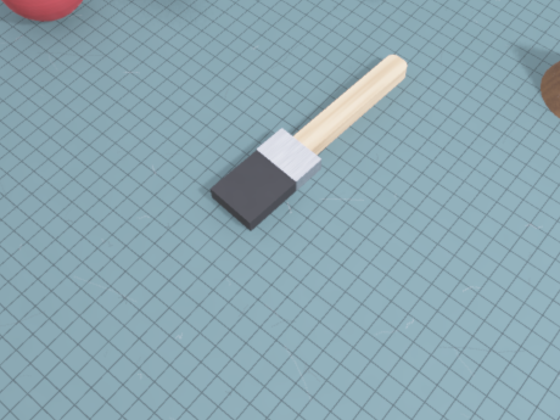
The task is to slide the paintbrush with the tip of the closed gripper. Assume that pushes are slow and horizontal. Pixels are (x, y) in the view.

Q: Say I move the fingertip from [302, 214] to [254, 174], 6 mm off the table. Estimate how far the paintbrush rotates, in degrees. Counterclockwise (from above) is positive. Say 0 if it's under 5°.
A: -19
